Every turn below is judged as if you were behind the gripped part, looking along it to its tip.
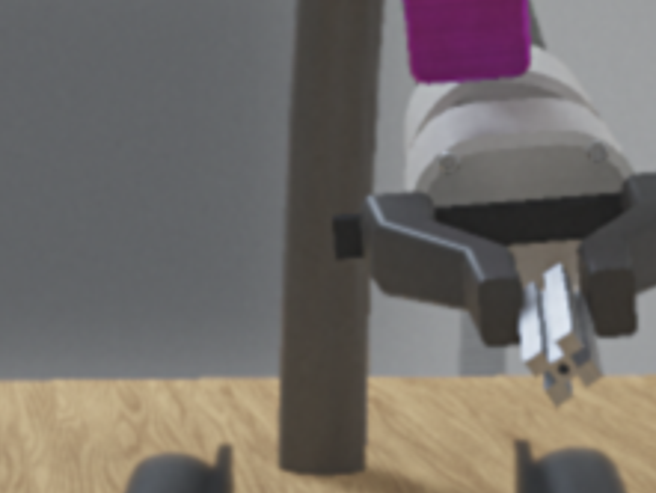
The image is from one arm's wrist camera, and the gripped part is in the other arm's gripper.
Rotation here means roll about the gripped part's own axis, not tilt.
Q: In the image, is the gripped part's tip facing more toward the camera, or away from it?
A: Toward
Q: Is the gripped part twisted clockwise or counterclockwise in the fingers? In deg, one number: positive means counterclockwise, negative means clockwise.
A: -30
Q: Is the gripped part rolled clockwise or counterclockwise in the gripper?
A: Clockwise
